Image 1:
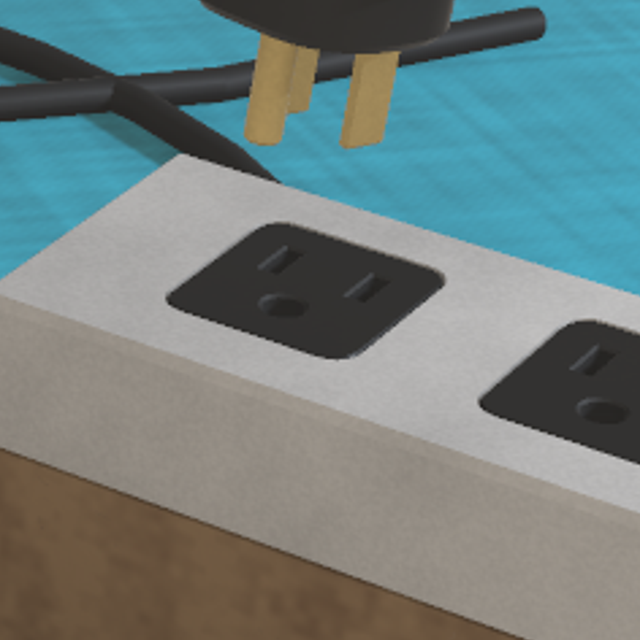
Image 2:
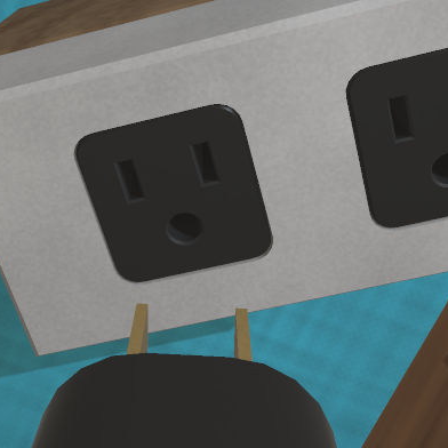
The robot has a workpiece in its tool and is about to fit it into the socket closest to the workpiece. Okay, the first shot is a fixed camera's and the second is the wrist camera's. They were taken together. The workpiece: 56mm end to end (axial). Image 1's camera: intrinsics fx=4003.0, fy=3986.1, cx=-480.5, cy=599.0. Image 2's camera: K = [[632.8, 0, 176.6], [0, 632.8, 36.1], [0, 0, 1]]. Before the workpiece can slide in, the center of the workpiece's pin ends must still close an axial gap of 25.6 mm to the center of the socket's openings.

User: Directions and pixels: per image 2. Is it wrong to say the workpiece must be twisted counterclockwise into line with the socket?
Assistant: No
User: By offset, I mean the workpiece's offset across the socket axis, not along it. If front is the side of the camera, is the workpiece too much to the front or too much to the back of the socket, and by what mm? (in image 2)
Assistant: Too much to the back, 8.0 mm.
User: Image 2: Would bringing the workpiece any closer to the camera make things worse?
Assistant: No
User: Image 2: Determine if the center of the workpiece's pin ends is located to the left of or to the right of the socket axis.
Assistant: Right
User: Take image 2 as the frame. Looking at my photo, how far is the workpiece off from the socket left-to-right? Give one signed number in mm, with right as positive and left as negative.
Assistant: +2.4 mm
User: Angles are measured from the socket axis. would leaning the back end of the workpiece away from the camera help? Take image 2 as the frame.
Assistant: yes
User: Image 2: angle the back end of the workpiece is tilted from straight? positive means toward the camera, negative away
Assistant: +9°
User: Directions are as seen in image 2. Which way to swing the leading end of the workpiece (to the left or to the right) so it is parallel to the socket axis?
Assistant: Left
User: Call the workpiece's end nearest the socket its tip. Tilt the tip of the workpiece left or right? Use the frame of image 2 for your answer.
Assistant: Left
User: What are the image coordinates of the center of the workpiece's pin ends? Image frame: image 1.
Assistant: (294, 134)
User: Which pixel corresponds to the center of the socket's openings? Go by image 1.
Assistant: (306, 288)
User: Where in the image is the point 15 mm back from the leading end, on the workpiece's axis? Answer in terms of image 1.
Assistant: (315, 20)
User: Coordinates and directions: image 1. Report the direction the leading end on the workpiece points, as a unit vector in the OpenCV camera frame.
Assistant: [-0.09, 0.89, 0.44]
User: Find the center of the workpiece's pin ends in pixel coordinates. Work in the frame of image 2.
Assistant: (190, 361)
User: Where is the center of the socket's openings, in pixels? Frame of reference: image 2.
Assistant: (175, 199)
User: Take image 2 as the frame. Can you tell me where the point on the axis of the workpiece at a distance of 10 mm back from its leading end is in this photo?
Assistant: (187, 420)
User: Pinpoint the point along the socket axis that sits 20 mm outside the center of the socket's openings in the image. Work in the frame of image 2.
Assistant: (173, 282)
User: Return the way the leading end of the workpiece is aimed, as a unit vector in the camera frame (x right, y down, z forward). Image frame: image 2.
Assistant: [0.05, -0.17, 0.98]
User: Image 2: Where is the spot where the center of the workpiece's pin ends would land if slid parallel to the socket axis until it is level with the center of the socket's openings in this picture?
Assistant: (189, 240)
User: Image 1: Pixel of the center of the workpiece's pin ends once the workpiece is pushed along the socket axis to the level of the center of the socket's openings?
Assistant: (275, 313)
